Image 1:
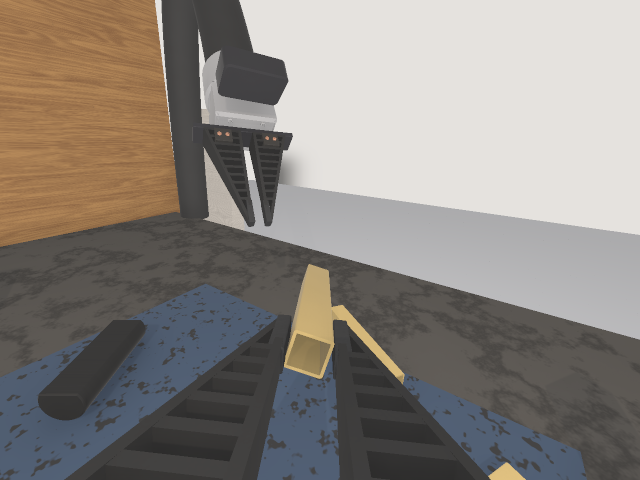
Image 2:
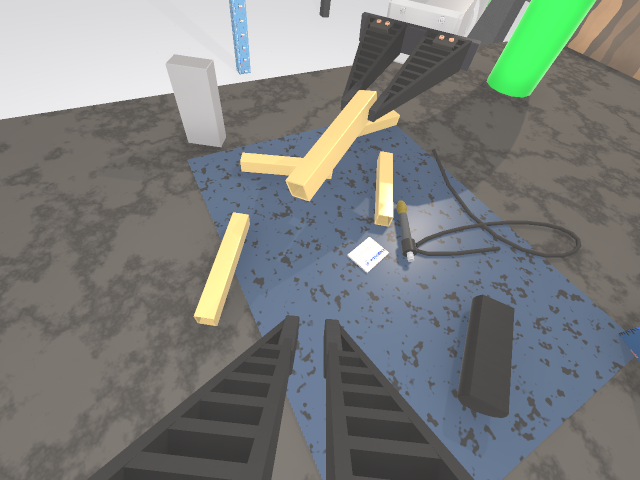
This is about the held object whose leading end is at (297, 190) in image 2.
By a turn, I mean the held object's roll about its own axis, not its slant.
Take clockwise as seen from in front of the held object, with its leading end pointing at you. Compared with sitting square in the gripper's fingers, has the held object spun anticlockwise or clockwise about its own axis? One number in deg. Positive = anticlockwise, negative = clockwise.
14
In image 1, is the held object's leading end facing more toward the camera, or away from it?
Away
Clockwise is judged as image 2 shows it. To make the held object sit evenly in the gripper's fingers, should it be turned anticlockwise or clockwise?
Clockwise
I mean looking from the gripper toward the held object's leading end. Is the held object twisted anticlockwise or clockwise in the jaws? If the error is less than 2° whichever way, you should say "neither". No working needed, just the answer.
Clockwise
